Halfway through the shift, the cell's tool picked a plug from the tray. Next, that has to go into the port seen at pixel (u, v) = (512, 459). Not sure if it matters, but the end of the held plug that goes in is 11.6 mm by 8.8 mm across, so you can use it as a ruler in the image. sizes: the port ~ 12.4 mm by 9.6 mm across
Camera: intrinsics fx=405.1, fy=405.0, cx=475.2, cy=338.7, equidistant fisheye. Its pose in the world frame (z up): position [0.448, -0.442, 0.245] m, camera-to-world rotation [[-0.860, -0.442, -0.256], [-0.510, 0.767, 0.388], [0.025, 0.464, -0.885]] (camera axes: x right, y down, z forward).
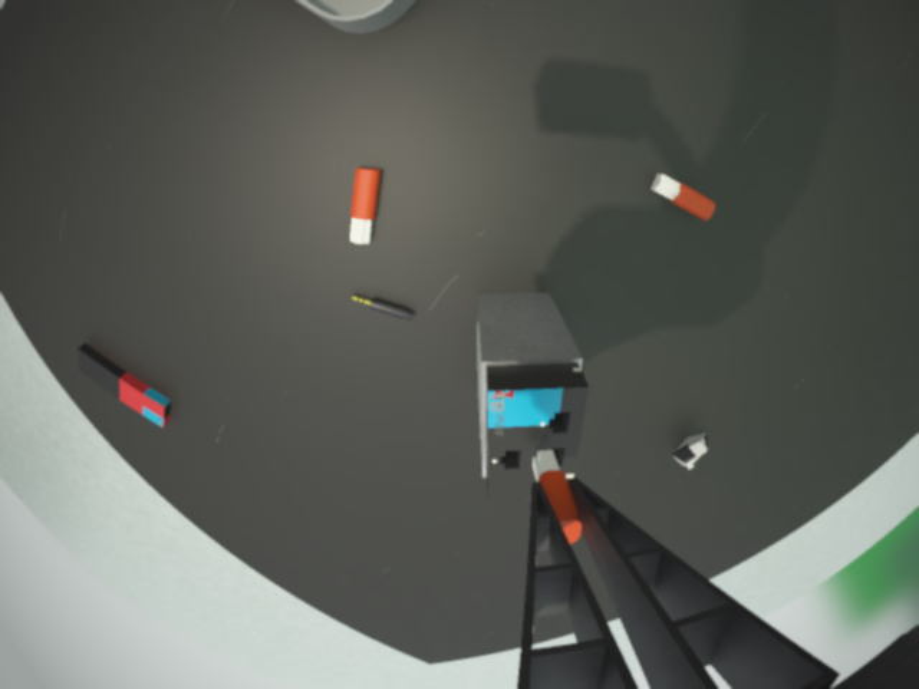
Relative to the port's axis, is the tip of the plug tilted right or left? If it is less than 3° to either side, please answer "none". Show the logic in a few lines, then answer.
Tip at [544, 460]
30 mm back along its center line: [558, 506]
If it were straight, that would be at [555, 511]
The difference has a component of 3.0 px right
At about 2.5 px/mm, that's 3.0 / 2.5 = 1.2 mm
Its rear end leans asin(1.2 / 30) = 2° that way, so its tip points left
Final answer: none
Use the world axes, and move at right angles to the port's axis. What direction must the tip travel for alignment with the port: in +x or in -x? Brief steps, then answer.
Move right ≈ -14.6 mm, along [-0.74, -0.67, 0.00]
Move away from the camera ≈ 4.5 mm, along [-0.67, 0.74, 0.00]
x: -14.6 × -0.74 + 4.5 × -0.67 = 7.8 mm
Final answer: +x
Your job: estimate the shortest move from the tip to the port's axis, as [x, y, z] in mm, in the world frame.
[7.7, 13.2, 0.0]
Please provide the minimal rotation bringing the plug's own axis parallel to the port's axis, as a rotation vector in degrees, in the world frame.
[-6, -2, 0]
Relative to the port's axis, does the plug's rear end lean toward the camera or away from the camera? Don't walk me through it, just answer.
Toward
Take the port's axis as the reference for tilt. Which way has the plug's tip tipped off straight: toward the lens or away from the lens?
Away from the lens, by 6°.
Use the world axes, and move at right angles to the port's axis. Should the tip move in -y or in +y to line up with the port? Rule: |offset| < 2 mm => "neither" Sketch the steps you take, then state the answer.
Move right ≈ -14.6 mm, along [-0.74, -0.67, 0.00]
Move away from the camera ≈ 4.5 mm, along [-0.67, 0.74, 0.00]
y: -14.6 × -0.67 + 4.5 × 0.74 = 13.1 mm
Final answer: +y
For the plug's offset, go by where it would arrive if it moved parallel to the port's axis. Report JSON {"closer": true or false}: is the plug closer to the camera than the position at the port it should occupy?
{"closer": true}
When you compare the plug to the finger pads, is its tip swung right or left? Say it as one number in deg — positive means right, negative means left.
0
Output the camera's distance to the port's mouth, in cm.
19.7 cm
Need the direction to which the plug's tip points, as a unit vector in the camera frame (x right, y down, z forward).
[-0.04, -0.37, 0.93]
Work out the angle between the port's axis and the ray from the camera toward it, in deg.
45°
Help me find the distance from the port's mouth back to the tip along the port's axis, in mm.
8.5 mm
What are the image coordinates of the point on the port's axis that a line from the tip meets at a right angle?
[514, 472]
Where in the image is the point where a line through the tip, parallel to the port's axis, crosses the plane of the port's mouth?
[541, 447]
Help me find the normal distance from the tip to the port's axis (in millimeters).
15.3 mm
